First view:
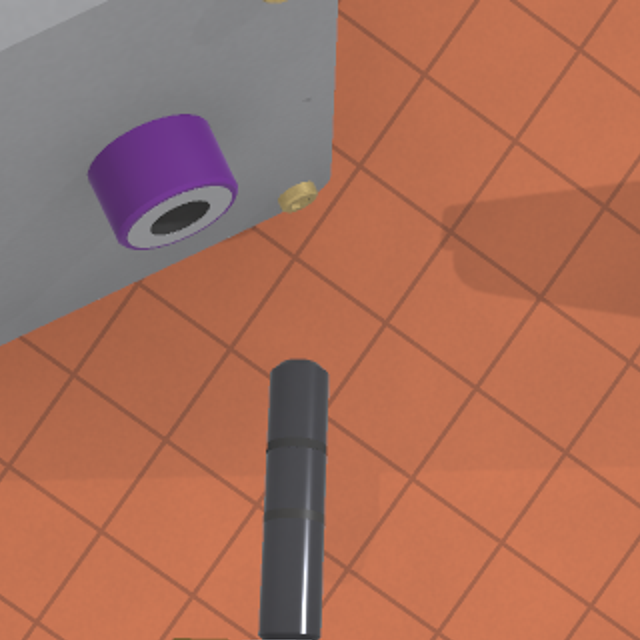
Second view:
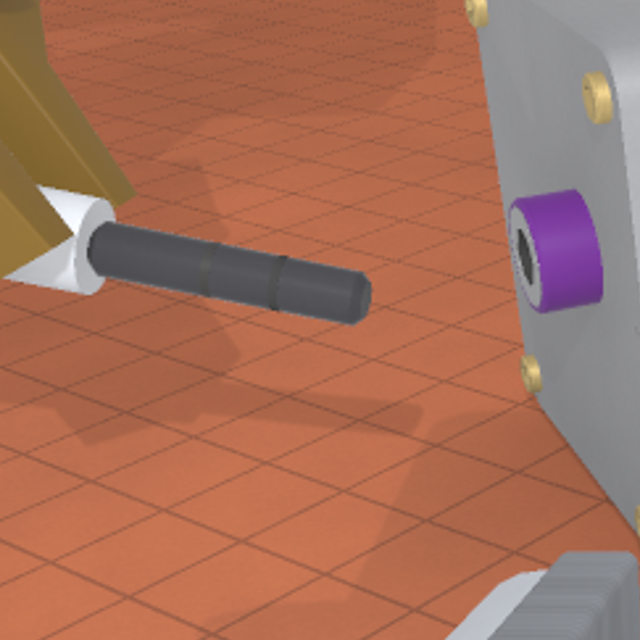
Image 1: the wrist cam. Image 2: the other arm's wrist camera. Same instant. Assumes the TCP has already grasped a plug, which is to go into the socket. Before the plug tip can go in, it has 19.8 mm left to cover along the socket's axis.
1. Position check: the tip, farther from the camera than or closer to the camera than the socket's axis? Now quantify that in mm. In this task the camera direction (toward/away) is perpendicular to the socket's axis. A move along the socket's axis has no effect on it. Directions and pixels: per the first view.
farther, 0.2 mm
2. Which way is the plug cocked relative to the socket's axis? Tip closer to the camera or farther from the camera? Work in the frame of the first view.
farther
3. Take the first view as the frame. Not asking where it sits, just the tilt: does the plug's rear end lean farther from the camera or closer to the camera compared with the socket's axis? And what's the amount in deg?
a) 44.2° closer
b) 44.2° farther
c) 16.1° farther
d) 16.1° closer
d
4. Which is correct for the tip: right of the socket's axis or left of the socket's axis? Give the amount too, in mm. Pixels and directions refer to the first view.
right, 4.7 mm
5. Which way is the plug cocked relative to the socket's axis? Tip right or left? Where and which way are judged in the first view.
right
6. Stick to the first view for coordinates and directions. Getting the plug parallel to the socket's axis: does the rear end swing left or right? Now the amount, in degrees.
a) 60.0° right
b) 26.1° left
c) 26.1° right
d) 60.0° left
c
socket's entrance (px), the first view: (180, 217)
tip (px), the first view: (299, 366)
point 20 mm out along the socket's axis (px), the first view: (261, 387)
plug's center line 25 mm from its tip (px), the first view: (291, 596)
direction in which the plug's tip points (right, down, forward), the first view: [0.03, -0.98, 0.21]
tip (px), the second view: (366, 300)
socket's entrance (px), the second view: (525, 257)
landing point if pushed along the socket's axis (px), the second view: (536, 269)
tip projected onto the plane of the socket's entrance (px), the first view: (220, 199)
